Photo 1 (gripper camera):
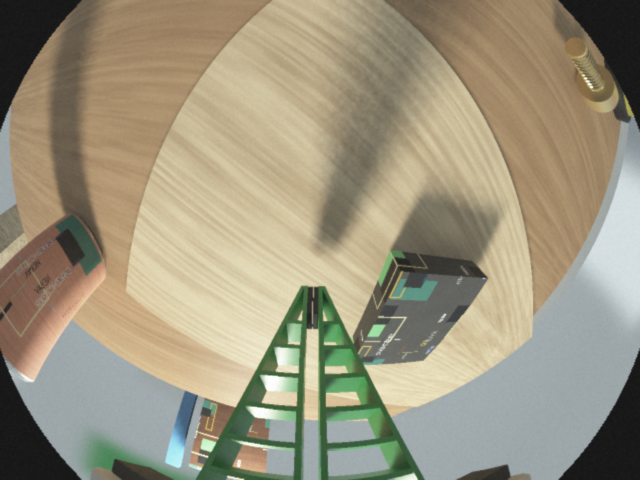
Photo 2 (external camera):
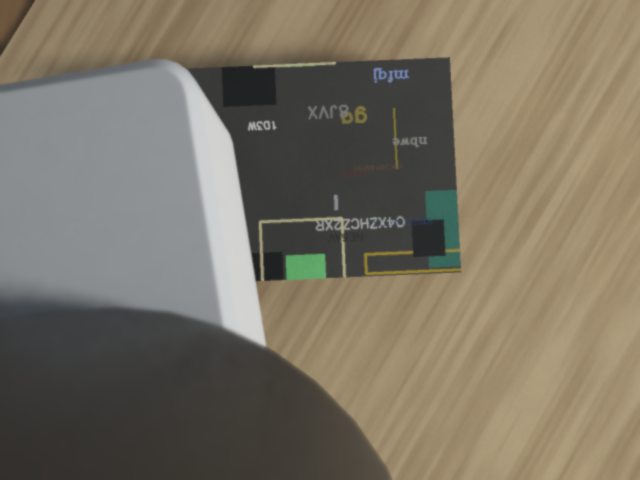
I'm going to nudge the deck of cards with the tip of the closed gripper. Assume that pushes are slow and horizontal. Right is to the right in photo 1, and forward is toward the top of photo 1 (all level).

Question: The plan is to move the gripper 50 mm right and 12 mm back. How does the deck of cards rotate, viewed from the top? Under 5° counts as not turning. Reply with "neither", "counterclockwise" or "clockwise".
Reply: clockwise
